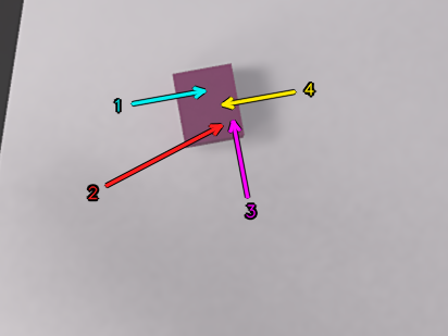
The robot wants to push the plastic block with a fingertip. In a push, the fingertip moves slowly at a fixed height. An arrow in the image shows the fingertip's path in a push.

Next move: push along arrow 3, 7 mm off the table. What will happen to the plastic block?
It slides, and turns counterclockwise by about 15° (seen from above).
